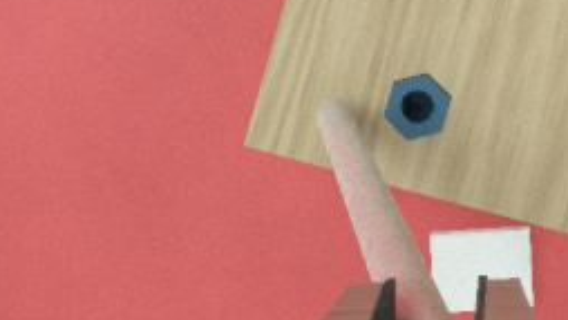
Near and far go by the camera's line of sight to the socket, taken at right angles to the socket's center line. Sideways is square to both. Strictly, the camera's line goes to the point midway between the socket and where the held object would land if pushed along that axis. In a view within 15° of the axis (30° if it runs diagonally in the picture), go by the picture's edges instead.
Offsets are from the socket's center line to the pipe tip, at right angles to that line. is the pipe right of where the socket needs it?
no
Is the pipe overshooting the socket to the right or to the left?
left
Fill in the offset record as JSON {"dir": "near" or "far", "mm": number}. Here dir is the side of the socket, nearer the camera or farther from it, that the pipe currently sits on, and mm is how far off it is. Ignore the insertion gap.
{"dir": "far", "mm": 10.7}
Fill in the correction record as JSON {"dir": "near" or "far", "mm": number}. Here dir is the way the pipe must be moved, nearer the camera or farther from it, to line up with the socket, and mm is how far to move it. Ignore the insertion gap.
{"dir": "near", "mm": 10.7}
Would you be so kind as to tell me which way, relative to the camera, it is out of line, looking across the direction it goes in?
Away from the camera
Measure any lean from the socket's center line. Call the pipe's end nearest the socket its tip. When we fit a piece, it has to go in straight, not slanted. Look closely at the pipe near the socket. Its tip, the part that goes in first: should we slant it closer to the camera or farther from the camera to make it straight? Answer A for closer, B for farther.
A
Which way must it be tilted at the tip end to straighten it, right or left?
right
